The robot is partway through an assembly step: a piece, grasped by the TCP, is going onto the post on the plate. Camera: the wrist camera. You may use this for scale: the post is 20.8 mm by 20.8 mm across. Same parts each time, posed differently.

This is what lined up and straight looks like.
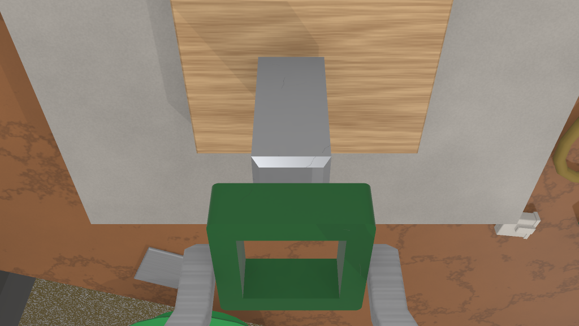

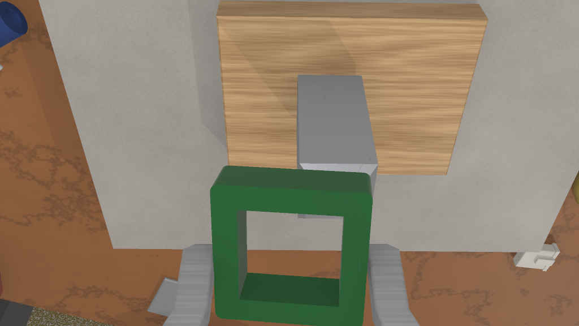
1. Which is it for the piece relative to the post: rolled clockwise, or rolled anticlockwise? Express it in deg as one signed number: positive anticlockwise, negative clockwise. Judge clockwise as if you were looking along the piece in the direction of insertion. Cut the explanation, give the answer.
1

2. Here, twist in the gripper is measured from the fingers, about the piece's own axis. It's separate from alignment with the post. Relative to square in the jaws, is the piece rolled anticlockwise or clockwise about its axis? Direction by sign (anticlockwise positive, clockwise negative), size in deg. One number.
-1

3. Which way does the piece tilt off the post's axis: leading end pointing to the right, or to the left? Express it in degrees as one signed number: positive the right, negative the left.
5

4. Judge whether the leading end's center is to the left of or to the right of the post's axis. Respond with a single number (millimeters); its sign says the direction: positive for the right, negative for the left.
-11.7

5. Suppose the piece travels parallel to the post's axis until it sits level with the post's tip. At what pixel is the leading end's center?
(293, 197)

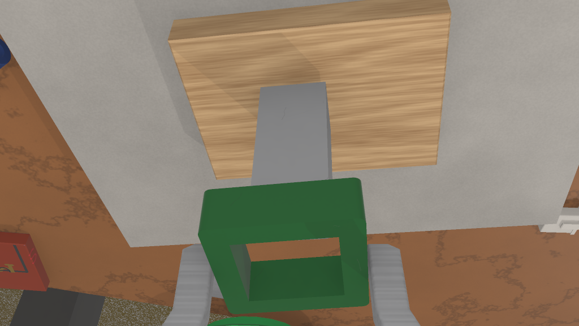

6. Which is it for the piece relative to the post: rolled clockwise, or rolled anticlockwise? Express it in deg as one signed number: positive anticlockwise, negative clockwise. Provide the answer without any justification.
0

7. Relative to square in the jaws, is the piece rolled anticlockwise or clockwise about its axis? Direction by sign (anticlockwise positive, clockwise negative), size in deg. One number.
7

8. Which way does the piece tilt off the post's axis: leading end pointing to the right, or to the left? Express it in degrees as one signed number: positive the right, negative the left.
-1

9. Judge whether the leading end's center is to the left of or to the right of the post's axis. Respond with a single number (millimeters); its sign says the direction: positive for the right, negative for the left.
-0.8

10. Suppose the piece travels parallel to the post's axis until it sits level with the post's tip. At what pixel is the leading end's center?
(291, 205)

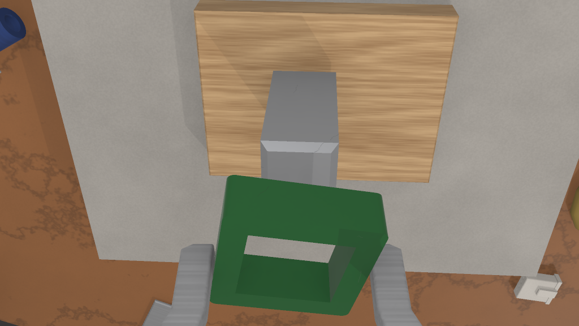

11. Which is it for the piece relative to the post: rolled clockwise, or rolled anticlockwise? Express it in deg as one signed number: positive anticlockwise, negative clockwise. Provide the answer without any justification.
-11

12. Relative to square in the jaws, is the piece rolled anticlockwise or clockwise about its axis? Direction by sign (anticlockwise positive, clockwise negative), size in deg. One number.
-11

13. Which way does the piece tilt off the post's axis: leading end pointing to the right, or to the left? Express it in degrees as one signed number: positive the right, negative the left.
-3

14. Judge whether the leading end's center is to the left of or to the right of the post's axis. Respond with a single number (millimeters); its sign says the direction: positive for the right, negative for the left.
-0.7

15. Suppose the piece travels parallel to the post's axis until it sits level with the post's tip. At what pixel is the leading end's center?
(295, 192)

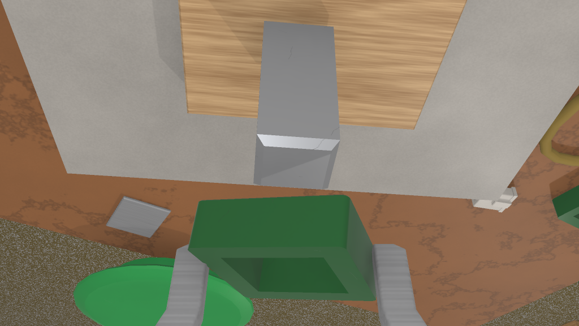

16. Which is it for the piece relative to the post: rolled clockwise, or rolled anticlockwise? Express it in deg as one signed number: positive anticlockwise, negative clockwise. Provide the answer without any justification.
23

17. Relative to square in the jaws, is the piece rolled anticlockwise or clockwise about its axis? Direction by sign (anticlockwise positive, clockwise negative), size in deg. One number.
18

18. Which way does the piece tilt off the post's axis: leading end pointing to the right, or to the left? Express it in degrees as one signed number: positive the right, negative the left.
6

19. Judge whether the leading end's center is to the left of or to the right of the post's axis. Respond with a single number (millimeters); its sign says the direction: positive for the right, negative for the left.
-0.1

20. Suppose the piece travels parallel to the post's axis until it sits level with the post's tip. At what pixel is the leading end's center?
(293, 180)

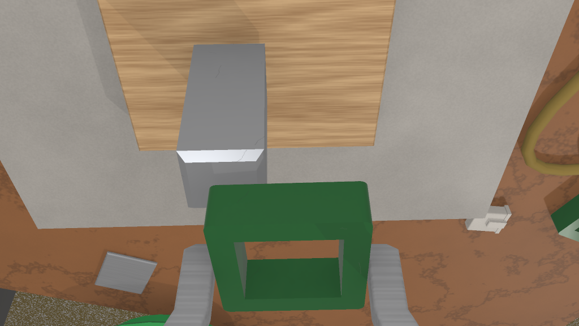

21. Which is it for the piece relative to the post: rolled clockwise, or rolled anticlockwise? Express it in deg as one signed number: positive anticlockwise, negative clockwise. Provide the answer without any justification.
2

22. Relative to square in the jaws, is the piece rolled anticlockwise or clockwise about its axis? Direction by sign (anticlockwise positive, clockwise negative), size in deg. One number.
2

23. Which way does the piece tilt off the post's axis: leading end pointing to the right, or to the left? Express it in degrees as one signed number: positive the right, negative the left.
2

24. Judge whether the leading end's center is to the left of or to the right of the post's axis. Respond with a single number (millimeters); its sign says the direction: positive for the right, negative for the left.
17.0

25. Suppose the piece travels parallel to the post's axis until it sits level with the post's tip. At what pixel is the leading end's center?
(290, 208)

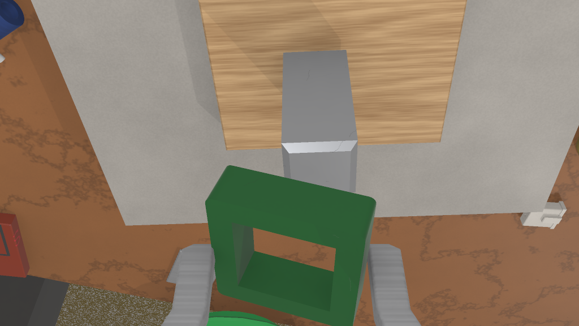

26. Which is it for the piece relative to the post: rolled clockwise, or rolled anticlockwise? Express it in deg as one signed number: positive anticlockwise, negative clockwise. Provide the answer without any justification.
-3

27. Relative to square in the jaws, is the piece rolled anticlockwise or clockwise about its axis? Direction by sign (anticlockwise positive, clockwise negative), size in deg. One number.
0

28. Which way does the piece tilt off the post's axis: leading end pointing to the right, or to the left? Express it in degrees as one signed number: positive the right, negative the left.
18

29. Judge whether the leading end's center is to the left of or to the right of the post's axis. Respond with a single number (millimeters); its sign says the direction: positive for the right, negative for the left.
-6.5

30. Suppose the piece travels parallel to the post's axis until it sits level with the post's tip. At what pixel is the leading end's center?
(297, 170)

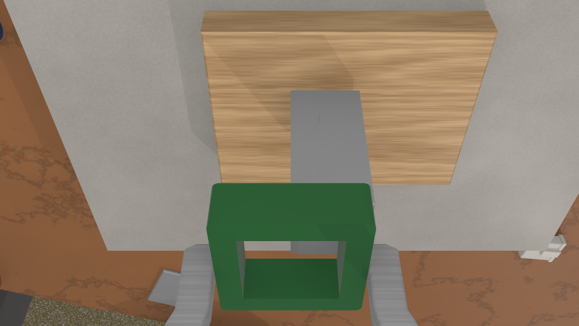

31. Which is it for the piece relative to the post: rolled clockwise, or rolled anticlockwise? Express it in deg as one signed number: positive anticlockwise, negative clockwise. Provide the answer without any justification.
0

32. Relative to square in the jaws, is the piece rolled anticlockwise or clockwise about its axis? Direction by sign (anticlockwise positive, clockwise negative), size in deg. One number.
0

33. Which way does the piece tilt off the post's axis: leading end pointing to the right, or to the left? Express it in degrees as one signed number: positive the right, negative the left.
0

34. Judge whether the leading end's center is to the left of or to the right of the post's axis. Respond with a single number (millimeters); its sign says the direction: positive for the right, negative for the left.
-10.1

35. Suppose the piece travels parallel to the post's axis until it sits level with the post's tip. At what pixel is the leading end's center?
(291, 228)
